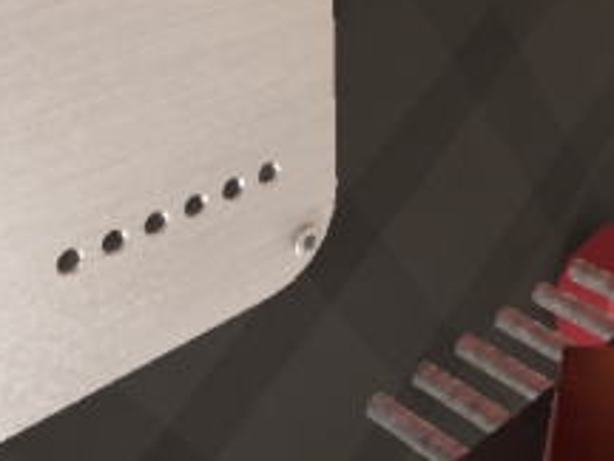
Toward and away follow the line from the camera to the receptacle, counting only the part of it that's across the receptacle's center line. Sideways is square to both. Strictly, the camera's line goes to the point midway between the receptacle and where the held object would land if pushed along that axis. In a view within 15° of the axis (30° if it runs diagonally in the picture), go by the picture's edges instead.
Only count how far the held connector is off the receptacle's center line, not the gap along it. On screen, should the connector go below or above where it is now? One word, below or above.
below

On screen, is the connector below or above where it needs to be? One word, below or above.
above
